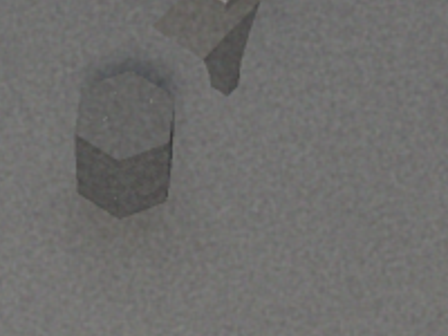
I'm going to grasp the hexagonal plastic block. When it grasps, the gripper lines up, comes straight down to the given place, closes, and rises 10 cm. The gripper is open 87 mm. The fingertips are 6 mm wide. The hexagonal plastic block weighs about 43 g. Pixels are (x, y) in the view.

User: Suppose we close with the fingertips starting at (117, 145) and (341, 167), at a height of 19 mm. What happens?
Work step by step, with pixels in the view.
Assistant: Way in: a finger hits the hexagonal plastic block at (112, 116).
Answer: A finger hits the hexagonal plastic block on the way in.
